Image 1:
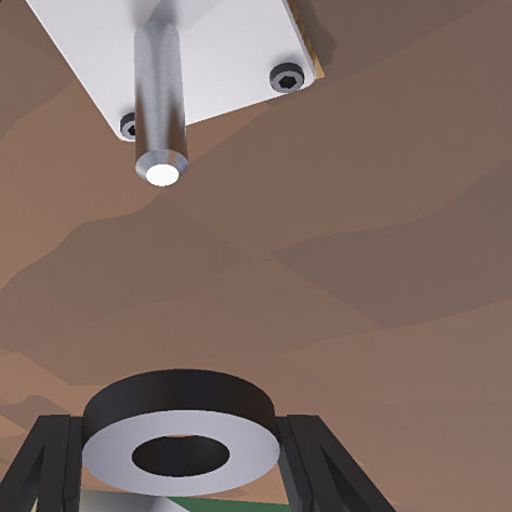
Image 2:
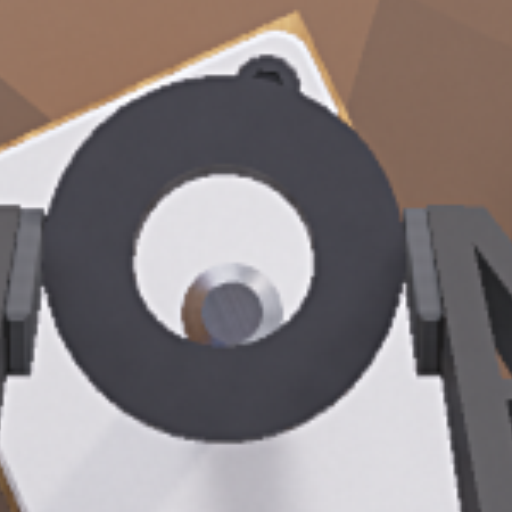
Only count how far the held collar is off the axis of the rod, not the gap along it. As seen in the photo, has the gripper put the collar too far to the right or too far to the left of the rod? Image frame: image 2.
It has put it too far to the left.
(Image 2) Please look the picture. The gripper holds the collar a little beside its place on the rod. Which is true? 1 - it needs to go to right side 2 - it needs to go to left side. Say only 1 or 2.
1
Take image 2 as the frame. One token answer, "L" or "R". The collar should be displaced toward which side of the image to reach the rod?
R
